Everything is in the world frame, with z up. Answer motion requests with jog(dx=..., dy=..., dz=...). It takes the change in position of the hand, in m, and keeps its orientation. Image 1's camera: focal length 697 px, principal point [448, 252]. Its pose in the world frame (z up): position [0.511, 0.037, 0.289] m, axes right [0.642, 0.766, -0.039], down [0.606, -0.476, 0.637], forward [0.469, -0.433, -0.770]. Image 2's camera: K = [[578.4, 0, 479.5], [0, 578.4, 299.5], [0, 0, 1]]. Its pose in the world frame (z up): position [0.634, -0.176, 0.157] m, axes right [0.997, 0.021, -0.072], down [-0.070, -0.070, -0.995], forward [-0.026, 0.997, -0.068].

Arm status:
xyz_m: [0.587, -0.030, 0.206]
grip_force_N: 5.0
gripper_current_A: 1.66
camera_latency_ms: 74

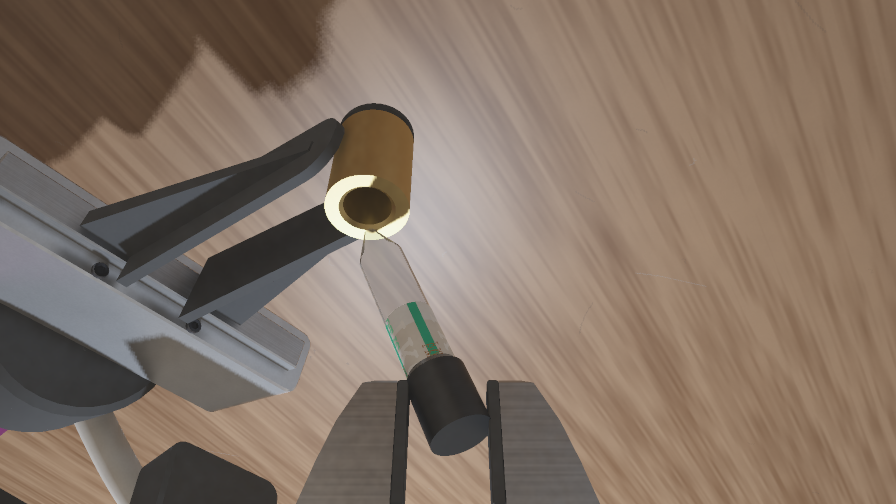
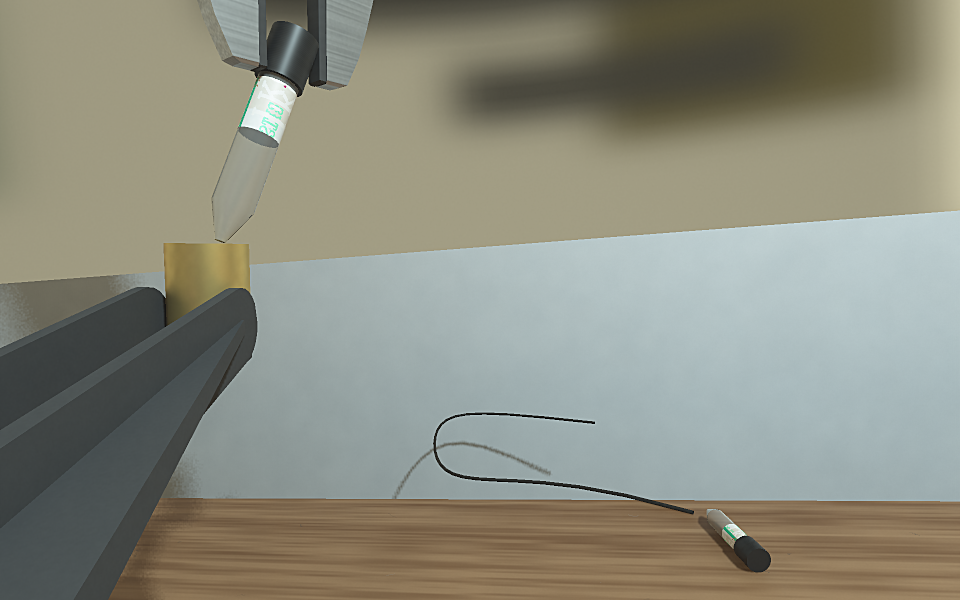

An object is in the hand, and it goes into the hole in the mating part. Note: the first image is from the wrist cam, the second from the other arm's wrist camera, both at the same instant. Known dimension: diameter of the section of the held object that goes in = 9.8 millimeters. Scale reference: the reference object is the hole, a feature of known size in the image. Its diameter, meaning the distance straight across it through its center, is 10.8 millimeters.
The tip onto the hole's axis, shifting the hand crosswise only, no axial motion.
jog(dx=-0.005, dy=0.004, dz=0.000)
